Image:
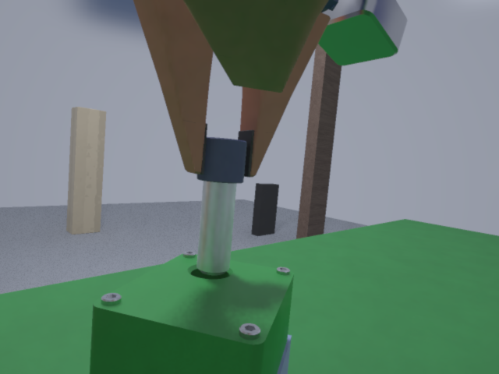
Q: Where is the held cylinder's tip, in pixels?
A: [212, 270]

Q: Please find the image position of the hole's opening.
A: [210, 270]

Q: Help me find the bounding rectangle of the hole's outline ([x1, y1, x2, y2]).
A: [190, 264, 229, 277]

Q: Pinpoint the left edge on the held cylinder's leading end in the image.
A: [200, 270]

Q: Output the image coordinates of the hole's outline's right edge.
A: [229, 271]

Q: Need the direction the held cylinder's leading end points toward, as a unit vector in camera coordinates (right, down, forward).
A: [-0.09, 0.99, 0.08]

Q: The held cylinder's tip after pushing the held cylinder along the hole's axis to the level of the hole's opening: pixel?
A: [212, 271]
